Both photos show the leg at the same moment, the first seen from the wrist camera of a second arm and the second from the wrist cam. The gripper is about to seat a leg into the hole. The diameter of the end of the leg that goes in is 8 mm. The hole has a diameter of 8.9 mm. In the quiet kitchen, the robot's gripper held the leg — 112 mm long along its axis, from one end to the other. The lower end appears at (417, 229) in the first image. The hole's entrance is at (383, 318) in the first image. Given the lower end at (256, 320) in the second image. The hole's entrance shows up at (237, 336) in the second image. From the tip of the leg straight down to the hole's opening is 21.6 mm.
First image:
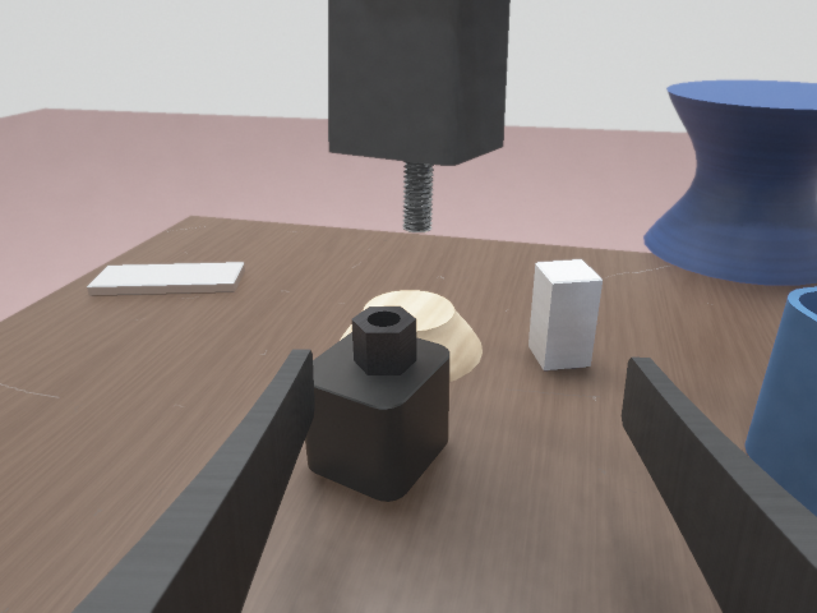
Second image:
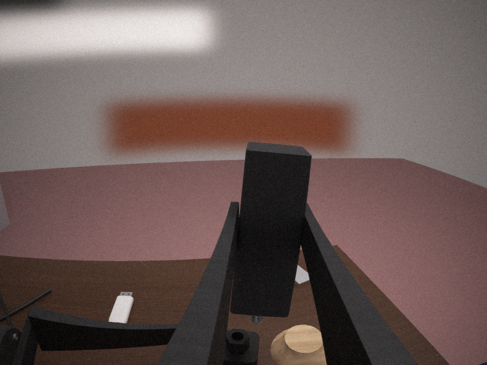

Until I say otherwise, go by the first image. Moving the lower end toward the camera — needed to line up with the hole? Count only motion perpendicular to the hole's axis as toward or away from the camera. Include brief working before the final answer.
The first image: lower end at (417, 229), hole at (383, 318)
The second image: lower end at (256, 320), hole at (237, 336)
Let g be the gap along the axis, d the offset away from the first image's camera, and s the offset to the right in the first image
s ≈ 9.3 mm
In the first image it looks 23.4 mm out along the axis: 0.88 g + 0.47 d - 0.01 s = 23.4
In the second image it looks 12.5 mm across the axis (right is positive): 0.91 d + 0.42 s = 12.5
Solving: g = 21.7 mm, d = 9.4 mm
Answer: Yes

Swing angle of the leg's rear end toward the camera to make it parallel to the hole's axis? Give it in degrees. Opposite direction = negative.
3

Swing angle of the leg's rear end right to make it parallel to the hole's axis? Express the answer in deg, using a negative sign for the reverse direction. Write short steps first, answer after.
Lower end at (417, 229)
50 mm back along its center line: (421, 21)
If it were straight, that would be at (416, 21)
The difference has a component of 6.1 px right
At about 4.34 px/mm, that's 6.1 / 4.34 = 1.4 mm
Its rear end leans asin(1.4 / 50) = 2° that way, so its lower end points left
Answer: -2

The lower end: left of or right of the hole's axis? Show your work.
Lower end at (417, 229), hole at (383, 318)
Gap along the axis ≈ 21.6 mm
Pushed straight in, it lands at (417, 302)
Its miss has a component of 34.0 px right
Scale that way ≈ 3.66 px/mm
Offset = 34.0 / 3.66 = 9.3 mm
Answer: Right

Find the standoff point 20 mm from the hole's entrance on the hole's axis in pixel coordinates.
(381, 248)

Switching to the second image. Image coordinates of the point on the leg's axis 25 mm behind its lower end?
(260, 292)

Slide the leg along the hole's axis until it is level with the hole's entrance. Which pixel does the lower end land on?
(255, 340)

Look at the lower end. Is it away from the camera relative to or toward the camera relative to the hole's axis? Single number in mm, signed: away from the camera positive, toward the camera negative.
-3.8

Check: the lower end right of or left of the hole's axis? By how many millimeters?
12.7 mm right

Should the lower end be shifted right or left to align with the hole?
Left
